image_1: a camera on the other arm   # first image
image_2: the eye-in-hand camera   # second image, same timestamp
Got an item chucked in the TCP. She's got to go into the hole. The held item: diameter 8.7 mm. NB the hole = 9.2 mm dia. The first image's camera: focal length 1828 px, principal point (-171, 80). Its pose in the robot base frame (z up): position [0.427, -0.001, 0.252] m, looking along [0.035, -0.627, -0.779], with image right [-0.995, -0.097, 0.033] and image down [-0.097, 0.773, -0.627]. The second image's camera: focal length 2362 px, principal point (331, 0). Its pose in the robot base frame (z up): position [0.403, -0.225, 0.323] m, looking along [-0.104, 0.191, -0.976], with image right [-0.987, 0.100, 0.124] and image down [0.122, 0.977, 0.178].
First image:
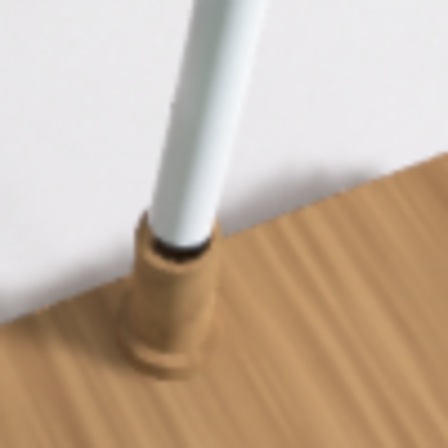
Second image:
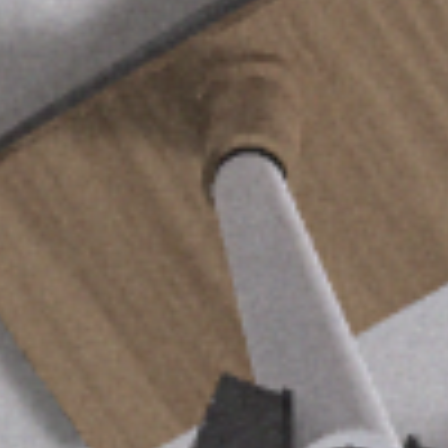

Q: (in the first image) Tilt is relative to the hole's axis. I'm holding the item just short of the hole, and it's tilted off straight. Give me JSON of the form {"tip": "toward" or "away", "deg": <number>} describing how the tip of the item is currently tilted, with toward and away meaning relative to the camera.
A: {"tip": "toward", "deg": 11}
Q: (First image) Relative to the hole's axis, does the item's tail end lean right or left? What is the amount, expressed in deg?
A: right, 5°
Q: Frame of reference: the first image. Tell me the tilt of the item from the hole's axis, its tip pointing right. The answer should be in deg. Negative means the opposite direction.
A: -5
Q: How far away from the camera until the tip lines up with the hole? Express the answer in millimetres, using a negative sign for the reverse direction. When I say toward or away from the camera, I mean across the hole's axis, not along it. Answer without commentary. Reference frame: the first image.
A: 0
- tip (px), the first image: (179, 221)
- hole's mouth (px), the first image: (178, 234)
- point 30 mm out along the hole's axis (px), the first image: (190, 112)
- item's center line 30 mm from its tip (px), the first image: (215, 65)
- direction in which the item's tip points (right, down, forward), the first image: [-0.02, 0.71, 0.70]
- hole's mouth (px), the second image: (250, 180)
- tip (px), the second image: (248, 189)
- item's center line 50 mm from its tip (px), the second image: (273, 265)
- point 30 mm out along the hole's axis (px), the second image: (241, 269)
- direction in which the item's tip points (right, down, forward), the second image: [-0.08, -0.07, 0.99]
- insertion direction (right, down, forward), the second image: [0.00, -0.25, 0.97]
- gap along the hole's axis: 4 mm
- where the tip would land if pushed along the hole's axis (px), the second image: (249, 180)
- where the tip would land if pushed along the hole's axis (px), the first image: (178, 234)
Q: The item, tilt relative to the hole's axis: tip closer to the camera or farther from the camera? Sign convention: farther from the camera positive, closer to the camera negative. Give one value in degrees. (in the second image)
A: 11
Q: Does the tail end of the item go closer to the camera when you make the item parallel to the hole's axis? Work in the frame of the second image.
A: no
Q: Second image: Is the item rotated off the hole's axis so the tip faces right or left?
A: left
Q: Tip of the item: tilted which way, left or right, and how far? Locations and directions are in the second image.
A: 4° to the left
